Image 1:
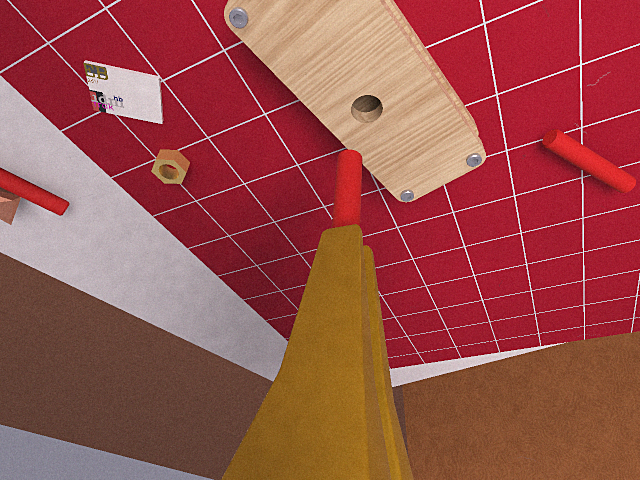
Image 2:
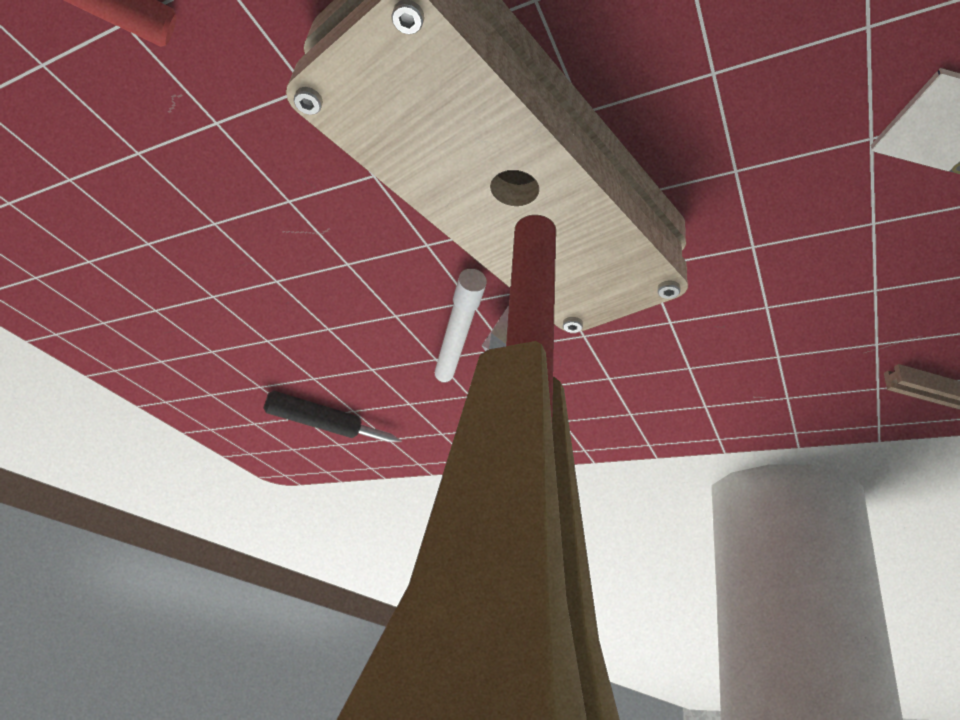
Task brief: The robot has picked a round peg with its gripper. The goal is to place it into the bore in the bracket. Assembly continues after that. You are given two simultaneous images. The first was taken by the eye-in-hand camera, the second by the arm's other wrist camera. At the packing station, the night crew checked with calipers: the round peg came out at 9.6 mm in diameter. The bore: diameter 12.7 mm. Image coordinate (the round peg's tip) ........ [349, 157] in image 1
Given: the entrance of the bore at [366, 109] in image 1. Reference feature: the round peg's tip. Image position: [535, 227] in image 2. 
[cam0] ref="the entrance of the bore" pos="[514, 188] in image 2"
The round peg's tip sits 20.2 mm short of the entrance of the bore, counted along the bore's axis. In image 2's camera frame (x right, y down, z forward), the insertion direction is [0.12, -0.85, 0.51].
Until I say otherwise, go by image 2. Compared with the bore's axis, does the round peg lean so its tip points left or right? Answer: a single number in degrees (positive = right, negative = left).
-2
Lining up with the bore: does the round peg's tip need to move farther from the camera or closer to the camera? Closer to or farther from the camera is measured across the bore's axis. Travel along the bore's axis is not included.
Farther
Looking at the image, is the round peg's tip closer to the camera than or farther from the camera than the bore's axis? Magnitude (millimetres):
8.6 mm closer
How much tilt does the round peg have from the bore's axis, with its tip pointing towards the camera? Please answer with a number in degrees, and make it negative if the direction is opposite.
-5
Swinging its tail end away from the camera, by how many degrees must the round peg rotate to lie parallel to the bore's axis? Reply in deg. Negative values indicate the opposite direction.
+5
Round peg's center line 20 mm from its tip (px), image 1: [347, 196]
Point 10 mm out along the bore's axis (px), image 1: [367, 123]
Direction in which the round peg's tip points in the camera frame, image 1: [0.08, -0.81, 0.58]
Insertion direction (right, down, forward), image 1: [0.04, -0.76, 0.65]
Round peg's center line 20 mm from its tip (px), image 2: [532, 292]
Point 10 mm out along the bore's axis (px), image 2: [510, 217]
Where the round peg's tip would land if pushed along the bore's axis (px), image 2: [542, 165]
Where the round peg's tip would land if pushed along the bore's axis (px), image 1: [349, 126]
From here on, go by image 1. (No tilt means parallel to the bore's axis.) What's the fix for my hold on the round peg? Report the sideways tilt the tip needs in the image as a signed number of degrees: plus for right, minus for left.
-3°
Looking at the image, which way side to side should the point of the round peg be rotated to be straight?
Left
